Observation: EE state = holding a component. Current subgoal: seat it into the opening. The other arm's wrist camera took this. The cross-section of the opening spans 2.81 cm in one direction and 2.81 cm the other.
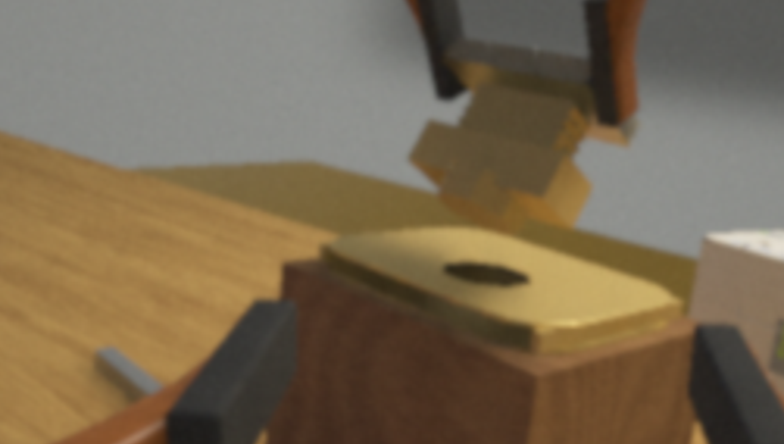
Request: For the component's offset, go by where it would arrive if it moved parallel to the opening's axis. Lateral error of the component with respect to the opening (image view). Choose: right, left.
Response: Left
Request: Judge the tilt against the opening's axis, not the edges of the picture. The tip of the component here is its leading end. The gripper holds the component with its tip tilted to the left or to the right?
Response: The tip is tilted to the left.
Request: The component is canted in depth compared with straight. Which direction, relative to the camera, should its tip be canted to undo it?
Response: Away from the camera
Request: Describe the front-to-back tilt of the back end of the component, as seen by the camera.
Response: Leaning away from the camera
